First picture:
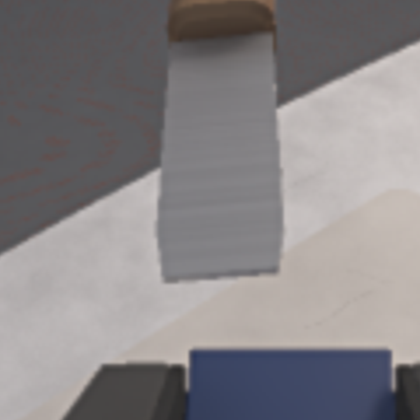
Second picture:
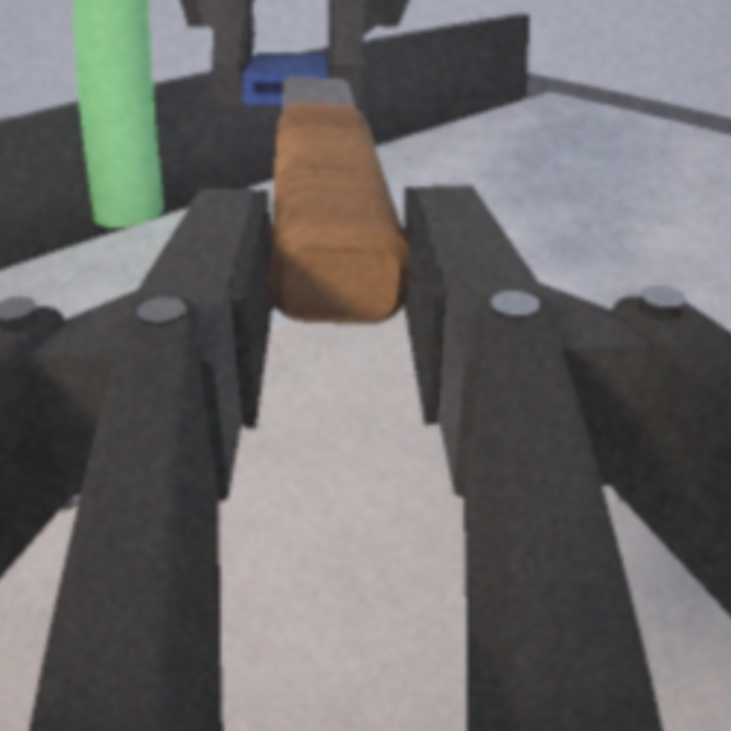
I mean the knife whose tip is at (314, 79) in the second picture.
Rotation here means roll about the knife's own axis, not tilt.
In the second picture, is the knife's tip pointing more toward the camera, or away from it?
away
